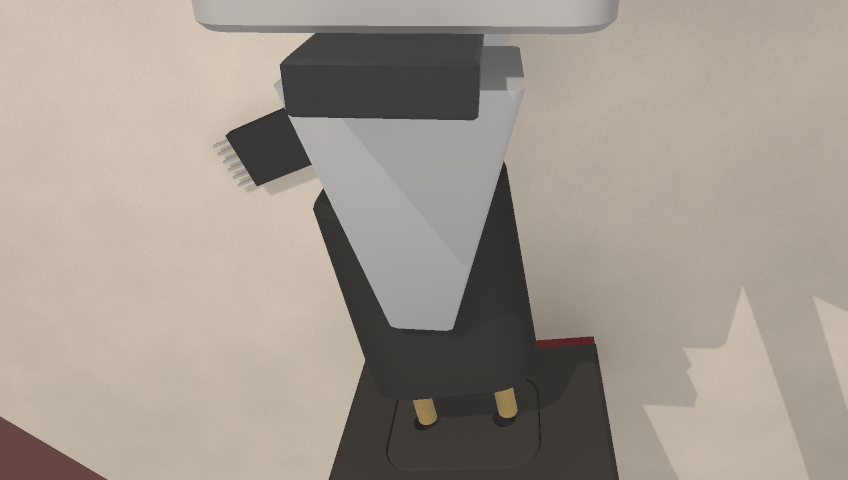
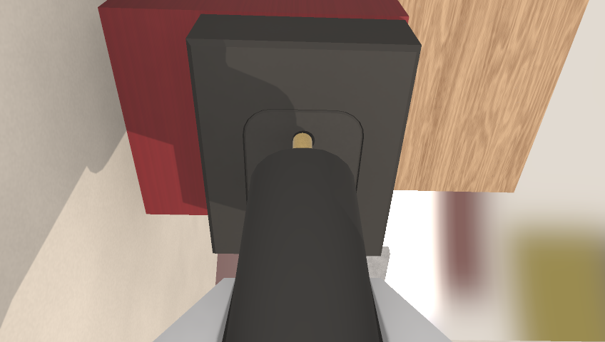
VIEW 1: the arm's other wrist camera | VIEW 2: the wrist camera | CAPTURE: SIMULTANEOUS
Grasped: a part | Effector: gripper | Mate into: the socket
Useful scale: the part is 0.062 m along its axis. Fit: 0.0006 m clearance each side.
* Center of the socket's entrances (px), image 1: (463, 419)
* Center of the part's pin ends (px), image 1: (467, 416)
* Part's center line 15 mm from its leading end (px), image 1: (455, 367)
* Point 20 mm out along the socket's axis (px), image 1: (448, 355)
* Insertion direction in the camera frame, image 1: [0.20, 0.85, 0.48]
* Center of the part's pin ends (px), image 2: (302, 172)
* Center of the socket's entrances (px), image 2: (302, 173)
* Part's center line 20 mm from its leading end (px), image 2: (302, 230)
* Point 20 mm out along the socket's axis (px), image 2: (302, 228)
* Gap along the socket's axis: 1.3 mm
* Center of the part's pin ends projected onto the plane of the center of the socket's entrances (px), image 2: (302, 169)
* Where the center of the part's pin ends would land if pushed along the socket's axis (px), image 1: (468, 419)
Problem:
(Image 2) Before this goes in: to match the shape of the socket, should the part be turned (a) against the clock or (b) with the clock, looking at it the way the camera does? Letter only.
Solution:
b
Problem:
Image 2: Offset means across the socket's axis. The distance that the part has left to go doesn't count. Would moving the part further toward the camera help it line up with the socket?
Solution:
No
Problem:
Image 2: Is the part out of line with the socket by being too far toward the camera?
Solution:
Yes
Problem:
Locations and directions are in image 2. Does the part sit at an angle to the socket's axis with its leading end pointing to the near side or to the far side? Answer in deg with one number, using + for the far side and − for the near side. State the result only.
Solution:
-1
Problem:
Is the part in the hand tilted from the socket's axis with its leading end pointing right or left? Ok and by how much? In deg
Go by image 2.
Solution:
0°
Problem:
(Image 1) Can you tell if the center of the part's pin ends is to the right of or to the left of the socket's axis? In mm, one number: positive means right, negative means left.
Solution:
1.1
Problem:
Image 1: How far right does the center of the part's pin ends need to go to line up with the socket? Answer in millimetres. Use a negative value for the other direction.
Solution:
-1.1
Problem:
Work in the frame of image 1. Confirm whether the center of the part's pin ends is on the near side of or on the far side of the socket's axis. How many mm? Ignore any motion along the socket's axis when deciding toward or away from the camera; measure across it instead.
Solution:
Near side, 0.3 mm
